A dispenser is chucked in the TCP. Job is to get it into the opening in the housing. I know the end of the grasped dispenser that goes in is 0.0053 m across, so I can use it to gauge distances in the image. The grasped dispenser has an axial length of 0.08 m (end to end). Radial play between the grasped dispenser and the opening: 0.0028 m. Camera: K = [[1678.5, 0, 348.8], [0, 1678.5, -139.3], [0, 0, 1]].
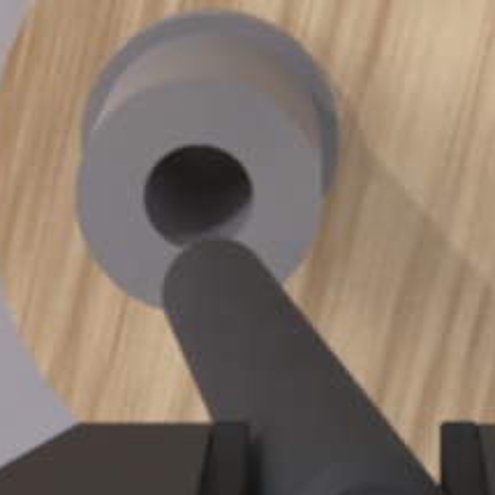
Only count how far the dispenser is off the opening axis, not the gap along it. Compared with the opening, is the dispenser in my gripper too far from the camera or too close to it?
It's too far from the camera.
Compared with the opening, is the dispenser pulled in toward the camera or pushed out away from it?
Pushed out
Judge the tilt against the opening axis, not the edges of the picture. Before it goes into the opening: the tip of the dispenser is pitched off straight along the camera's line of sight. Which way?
Away from the lens
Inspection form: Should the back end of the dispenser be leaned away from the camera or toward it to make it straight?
The back end should be leaned 11° away from the camera.
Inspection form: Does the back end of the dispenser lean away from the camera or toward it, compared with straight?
The back end leans 11° toward the camera.
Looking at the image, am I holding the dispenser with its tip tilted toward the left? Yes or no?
Yes
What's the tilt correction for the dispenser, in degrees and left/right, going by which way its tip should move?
8° right
